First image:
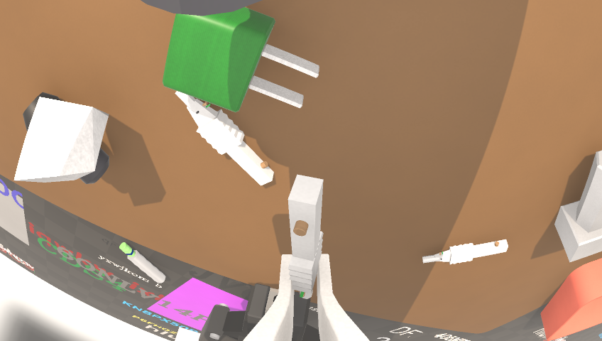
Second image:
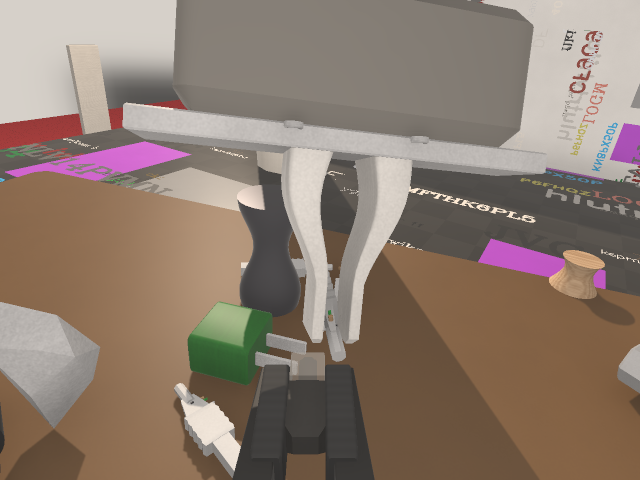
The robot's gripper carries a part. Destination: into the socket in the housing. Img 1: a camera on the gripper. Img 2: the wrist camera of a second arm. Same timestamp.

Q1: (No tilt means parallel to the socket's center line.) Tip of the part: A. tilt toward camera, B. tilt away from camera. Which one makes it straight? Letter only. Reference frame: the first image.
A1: A
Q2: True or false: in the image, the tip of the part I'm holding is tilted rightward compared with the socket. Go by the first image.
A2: True
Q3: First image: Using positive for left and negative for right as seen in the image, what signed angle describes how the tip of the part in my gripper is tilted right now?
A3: -8.0°
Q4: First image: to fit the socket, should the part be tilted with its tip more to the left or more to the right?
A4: left
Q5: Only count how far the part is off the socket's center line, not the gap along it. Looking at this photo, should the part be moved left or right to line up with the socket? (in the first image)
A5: It should be moved left.
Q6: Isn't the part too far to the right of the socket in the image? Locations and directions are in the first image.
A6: Yes
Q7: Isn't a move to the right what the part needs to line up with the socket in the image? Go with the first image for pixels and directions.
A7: No
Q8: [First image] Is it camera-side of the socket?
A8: No.
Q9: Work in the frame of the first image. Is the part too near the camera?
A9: No
